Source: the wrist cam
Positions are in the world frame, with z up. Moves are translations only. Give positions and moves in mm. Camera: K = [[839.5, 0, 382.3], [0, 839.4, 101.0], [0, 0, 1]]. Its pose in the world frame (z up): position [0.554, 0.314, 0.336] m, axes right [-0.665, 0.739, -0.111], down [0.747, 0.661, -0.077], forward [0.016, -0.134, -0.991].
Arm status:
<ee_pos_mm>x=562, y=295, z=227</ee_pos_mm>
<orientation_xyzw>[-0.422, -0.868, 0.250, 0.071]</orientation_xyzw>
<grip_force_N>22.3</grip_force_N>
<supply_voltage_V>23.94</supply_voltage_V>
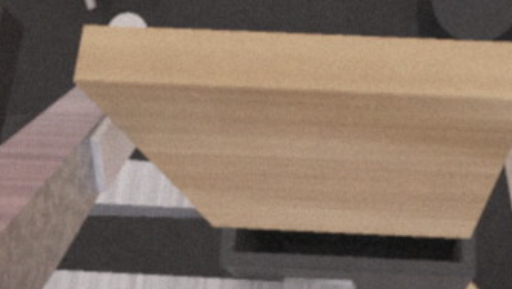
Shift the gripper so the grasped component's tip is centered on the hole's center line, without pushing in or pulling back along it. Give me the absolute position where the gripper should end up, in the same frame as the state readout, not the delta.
x=562, y=295, z=227
